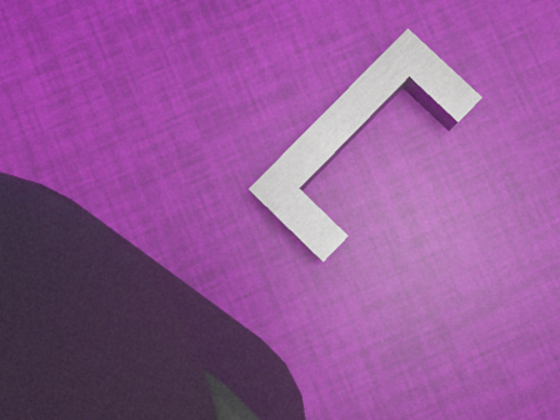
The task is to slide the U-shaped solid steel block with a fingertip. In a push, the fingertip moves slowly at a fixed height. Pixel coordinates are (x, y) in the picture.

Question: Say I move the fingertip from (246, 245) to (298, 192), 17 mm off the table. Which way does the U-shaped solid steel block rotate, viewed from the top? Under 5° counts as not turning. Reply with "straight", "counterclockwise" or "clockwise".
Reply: straight
